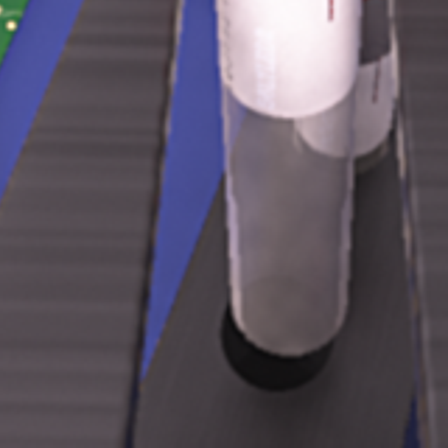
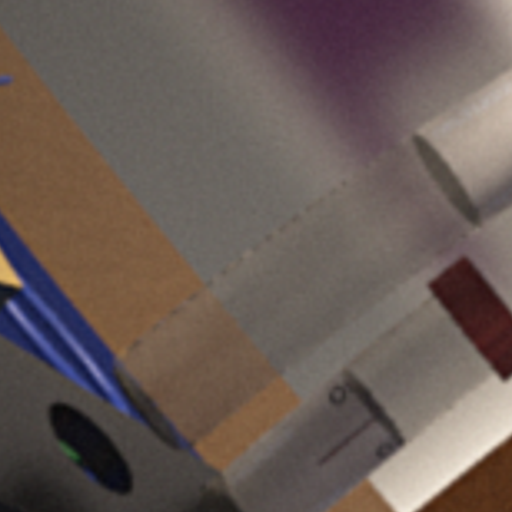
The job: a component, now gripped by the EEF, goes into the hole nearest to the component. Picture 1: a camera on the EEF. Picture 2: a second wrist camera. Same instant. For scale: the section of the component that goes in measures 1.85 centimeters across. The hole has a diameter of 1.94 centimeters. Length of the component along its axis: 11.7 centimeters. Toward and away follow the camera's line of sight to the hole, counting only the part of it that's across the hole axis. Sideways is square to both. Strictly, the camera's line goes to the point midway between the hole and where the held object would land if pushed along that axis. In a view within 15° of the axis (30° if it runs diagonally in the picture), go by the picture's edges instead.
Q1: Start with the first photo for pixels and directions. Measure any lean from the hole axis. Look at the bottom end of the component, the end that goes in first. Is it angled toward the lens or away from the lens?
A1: toward
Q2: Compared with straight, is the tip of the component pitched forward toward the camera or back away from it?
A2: The tip is pitched forward toward the camera.
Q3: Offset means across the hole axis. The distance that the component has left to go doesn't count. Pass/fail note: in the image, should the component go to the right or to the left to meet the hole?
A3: To the left
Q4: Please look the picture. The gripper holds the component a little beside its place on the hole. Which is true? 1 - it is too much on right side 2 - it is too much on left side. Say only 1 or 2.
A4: 1
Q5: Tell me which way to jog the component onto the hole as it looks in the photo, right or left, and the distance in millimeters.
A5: Left, 2 millimeters
